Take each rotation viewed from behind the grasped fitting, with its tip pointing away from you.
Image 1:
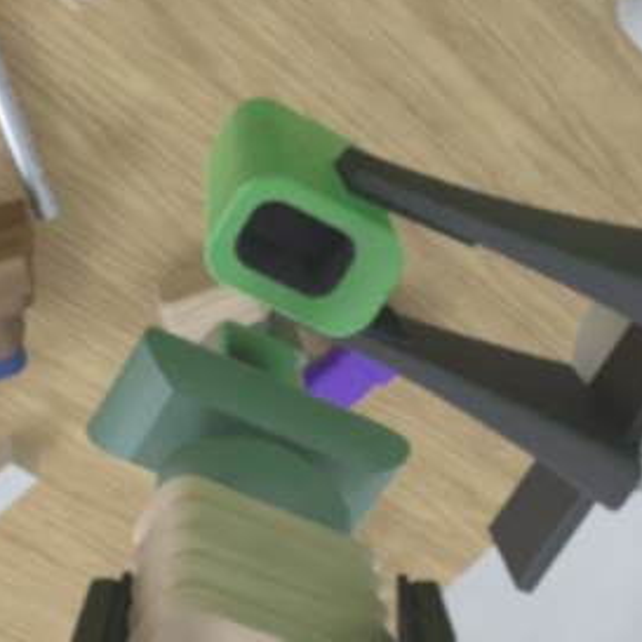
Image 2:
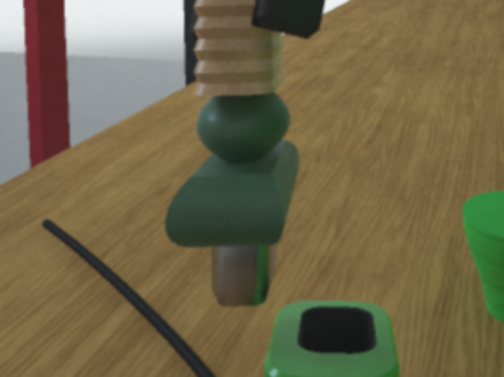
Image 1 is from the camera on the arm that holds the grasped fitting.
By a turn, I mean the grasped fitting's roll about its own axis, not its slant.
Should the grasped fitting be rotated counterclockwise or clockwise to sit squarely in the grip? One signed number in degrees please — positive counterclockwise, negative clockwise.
29.4

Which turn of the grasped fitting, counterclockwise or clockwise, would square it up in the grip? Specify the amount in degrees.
29.4° counterclockwise
